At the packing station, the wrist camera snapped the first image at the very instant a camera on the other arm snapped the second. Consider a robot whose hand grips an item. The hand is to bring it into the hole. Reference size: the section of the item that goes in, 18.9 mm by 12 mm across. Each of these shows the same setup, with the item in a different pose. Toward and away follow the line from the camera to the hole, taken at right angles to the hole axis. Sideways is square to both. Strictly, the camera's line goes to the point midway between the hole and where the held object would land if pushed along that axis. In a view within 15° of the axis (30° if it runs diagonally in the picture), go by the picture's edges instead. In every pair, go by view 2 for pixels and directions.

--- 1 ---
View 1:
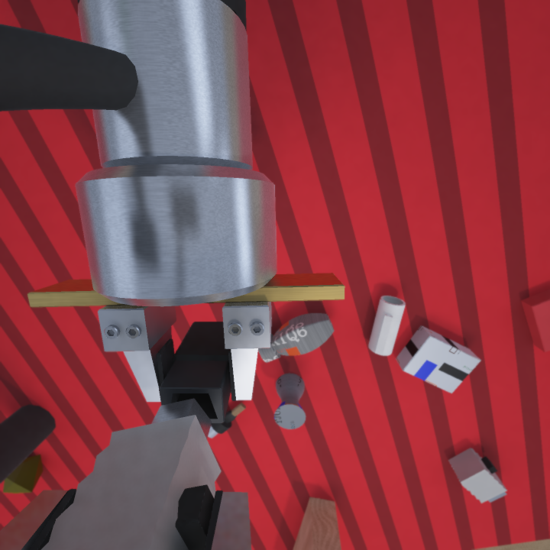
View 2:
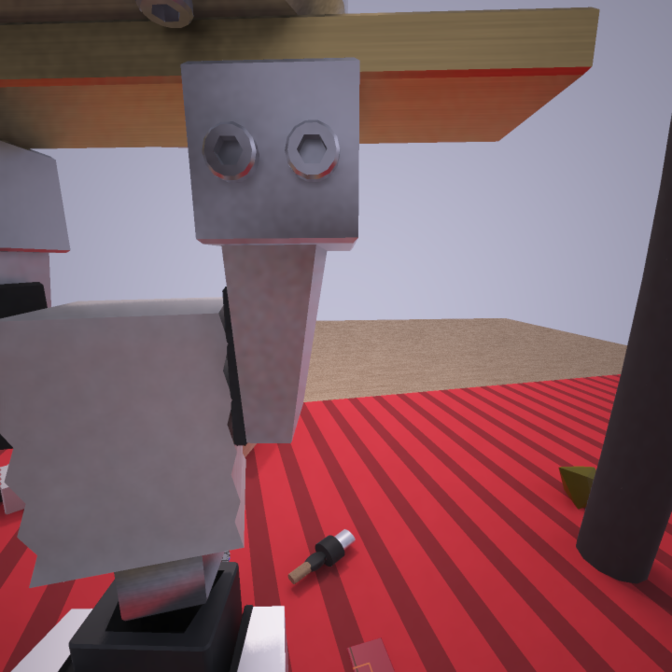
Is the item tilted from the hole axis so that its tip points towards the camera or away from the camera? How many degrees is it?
0°

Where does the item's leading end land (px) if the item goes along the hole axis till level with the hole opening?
(175, 597)

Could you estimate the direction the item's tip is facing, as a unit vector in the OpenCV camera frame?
[0.01, 0.98, 0.21]

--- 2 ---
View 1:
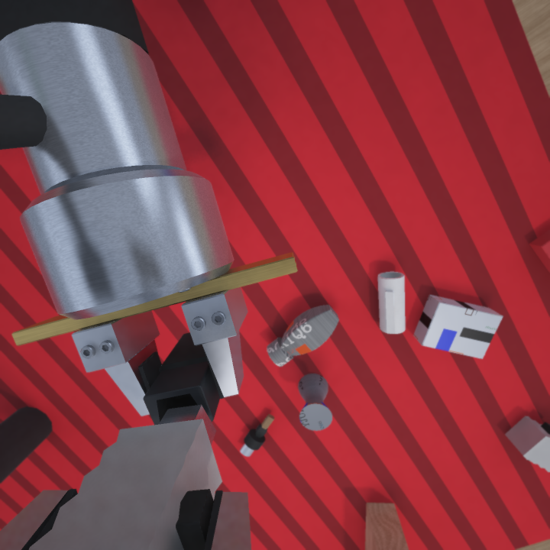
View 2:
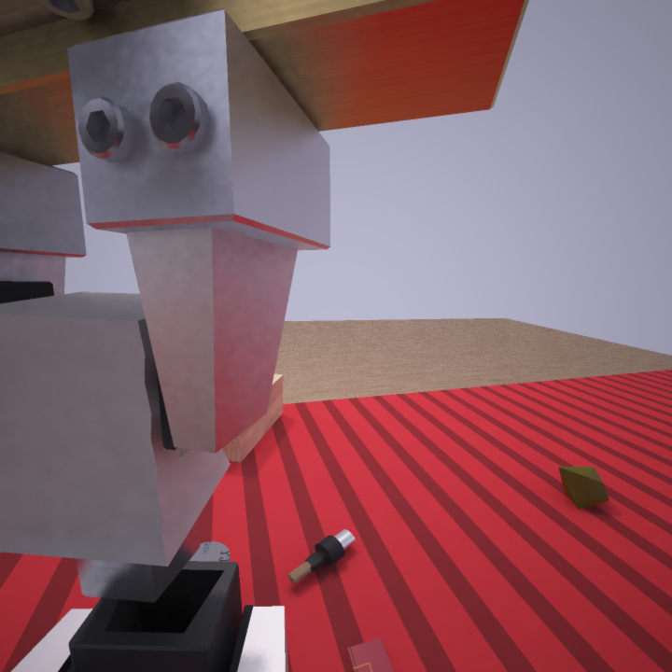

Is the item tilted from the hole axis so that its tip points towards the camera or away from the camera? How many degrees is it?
Away, 3°

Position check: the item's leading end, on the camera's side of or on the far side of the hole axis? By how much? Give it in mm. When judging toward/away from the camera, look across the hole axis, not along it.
Far side, 4.7 mm

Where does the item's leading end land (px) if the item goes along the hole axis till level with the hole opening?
(142, 587)

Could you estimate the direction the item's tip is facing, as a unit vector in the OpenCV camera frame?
[-0.03, 0.97, 0.24]

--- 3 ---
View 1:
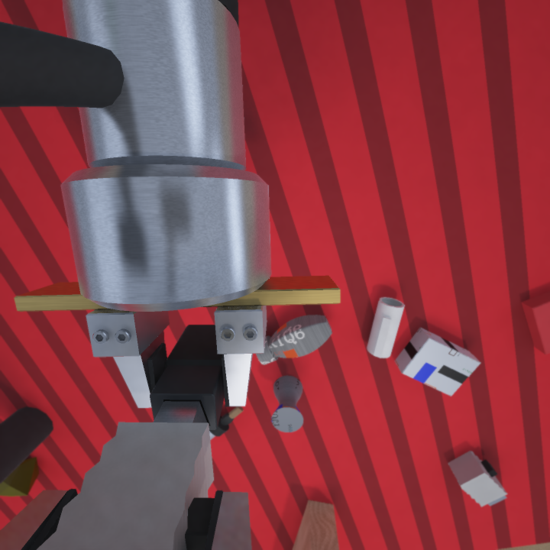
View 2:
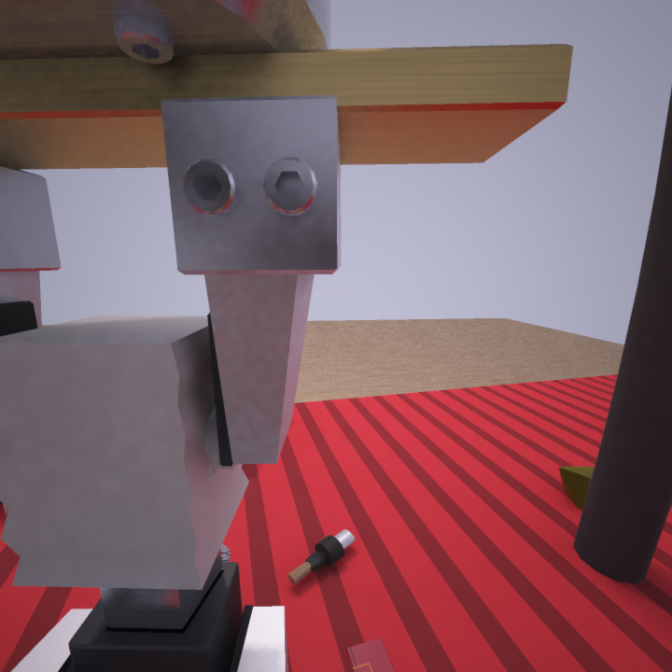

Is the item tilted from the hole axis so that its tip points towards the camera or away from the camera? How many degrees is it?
0°

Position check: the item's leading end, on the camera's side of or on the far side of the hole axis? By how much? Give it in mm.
0.0 mm

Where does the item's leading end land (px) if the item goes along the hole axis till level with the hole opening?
(162, 597)

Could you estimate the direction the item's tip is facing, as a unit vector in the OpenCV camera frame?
[0.01, 0.98, 0.21]

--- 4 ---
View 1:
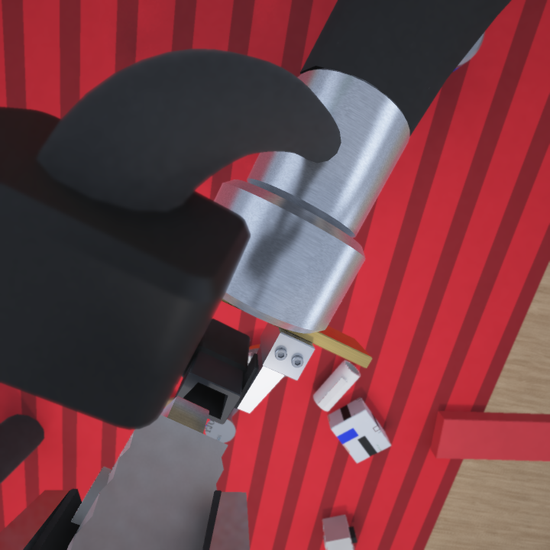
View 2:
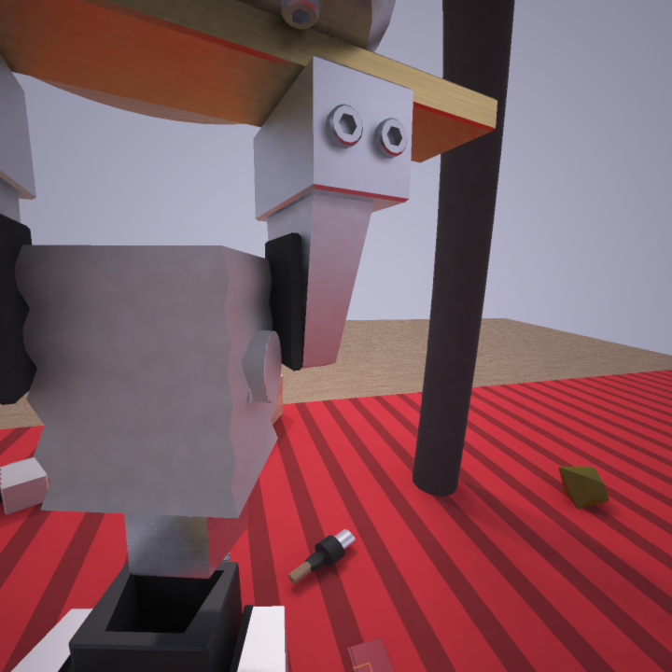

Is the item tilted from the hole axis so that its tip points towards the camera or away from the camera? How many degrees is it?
Towards, 3°

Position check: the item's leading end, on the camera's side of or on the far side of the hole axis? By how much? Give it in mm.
Camera's side, 3.9 mm

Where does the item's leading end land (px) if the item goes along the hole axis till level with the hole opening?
(193, 602)

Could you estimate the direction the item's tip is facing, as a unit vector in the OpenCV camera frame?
[-0.01, 0.99, 0.15]
